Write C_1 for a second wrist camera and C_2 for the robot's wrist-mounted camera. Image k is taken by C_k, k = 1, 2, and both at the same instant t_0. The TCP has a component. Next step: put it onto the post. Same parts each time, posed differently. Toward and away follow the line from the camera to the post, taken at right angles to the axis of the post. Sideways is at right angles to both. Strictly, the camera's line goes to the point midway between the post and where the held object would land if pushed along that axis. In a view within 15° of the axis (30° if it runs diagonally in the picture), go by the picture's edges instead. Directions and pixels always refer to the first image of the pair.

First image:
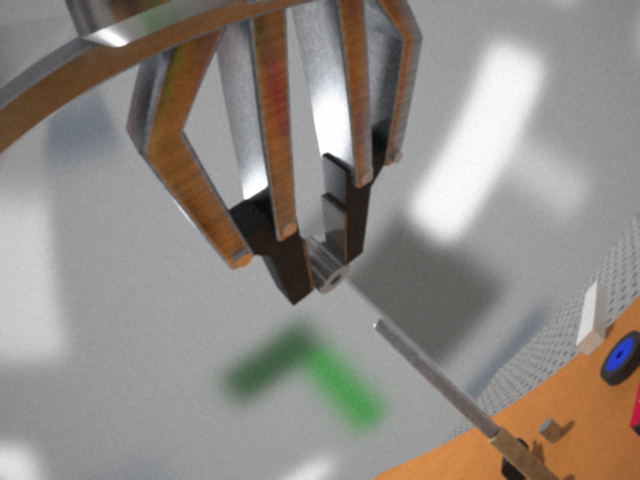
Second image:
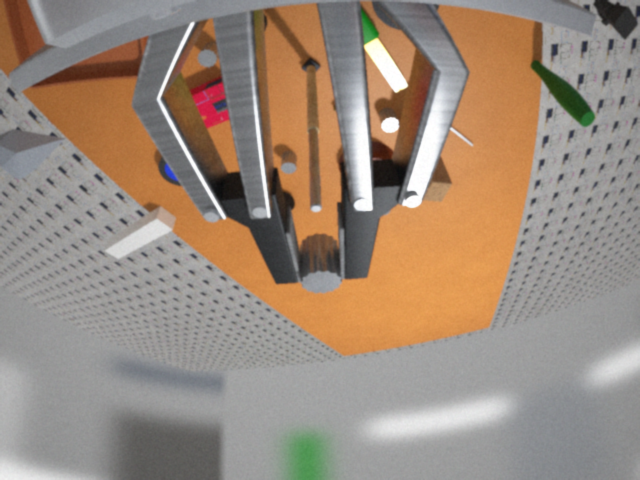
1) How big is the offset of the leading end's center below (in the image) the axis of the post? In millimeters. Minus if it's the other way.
0

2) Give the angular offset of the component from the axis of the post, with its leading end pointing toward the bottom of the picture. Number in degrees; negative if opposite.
0

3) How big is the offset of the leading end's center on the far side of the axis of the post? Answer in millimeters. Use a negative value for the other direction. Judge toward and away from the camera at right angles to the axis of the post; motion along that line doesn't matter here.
-4

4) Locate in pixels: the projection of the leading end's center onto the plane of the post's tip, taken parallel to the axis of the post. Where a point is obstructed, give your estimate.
(377, 320)

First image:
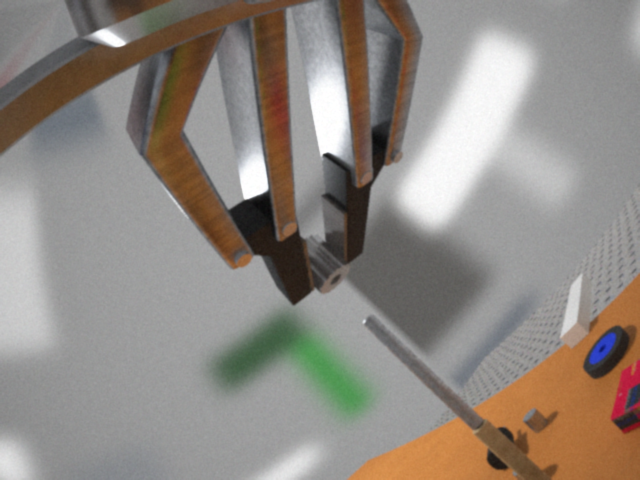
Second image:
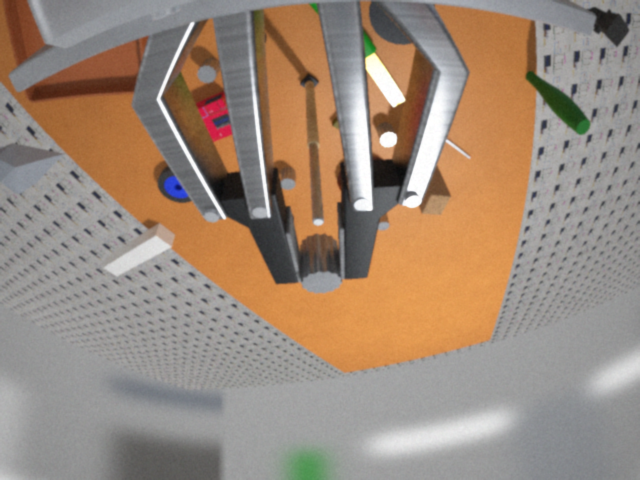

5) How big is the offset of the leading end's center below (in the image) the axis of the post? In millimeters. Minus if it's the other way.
-2

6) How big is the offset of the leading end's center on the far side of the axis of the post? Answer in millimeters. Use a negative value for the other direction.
-6

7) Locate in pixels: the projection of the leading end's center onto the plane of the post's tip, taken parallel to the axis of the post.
(369, 312)

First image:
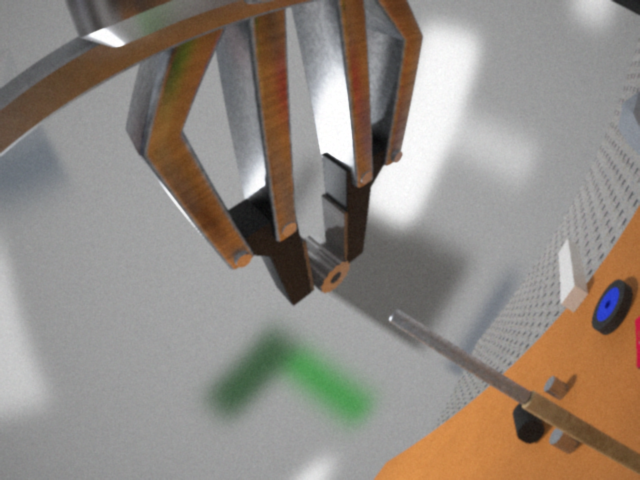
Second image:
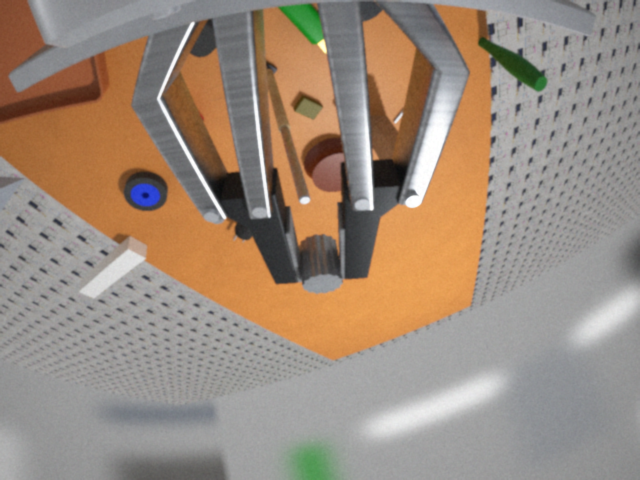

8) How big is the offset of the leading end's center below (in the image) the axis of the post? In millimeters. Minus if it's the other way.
0

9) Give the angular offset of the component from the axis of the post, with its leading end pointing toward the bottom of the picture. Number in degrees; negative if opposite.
7

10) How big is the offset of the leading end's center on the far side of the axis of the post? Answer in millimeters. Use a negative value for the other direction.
0

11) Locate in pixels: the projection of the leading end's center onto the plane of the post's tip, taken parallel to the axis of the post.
(392, 314)

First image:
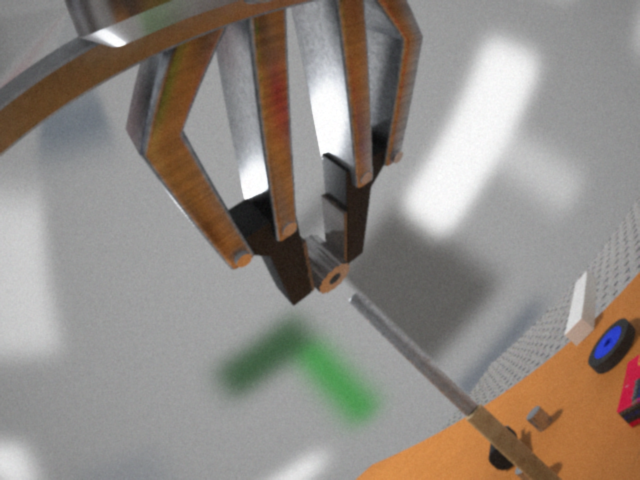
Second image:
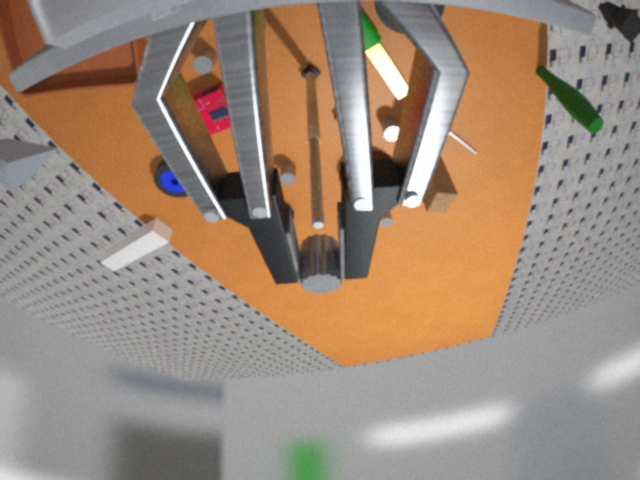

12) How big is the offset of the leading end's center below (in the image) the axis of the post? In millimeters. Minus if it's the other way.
0

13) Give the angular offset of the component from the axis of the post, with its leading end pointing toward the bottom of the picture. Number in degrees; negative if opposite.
0

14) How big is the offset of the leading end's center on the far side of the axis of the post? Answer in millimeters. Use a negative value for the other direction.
0

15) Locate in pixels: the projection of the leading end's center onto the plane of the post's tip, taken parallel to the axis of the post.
(353, 297)

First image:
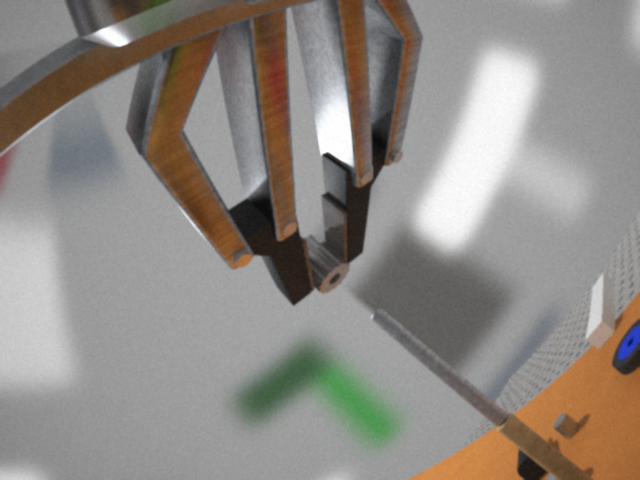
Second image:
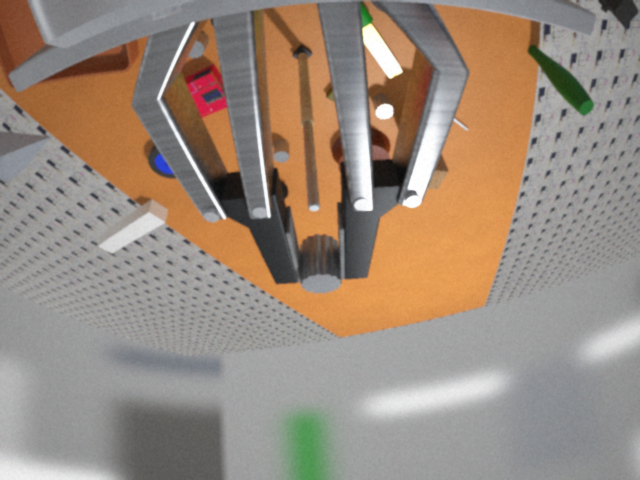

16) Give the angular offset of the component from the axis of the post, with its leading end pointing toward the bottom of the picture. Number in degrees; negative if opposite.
3

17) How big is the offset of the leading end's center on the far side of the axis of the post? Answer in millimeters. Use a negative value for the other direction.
-3

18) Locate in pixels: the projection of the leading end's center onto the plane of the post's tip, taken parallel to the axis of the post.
(373, 312)
